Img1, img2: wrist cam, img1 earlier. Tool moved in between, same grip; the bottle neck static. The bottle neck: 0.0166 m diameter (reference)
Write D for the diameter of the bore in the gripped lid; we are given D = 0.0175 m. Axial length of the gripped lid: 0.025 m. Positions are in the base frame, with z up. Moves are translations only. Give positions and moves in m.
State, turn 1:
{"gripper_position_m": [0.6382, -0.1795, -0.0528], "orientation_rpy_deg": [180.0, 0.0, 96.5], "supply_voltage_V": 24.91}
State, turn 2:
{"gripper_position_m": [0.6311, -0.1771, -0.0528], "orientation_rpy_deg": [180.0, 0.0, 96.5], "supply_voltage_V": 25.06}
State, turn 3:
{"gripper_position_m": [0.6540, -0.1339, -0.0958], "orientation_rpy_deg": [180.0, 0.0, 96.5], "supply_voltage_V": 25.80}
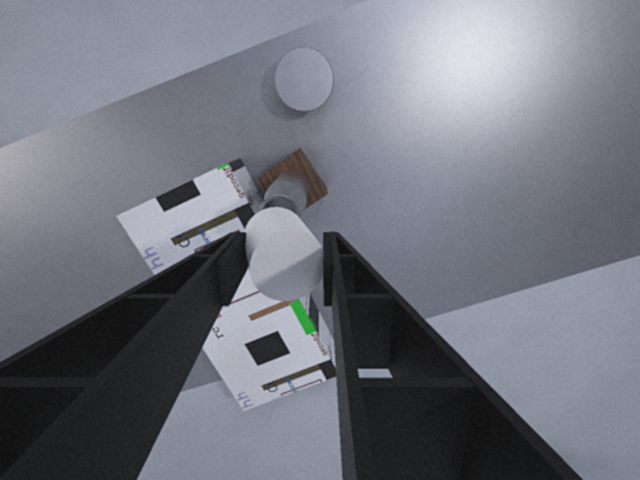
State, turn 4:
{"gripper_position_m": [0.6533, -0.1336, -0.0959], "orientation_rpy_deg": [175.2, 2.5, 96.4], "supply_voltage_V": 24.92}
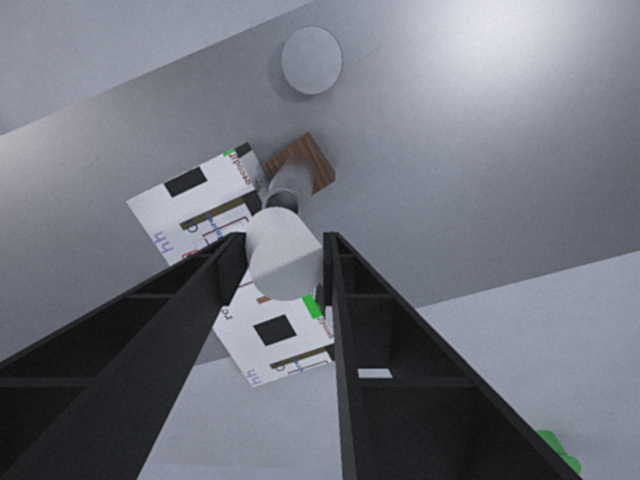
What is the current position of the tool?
[0.6533, -0.1336, -0.0959]
